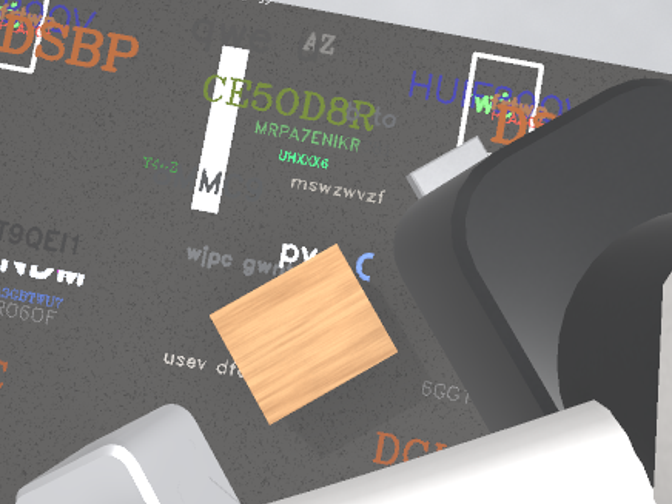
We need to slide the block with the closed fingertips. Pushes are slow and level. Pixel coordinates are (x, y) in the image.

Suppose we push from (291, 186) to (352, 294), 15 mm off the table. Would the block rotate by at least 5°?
Yes
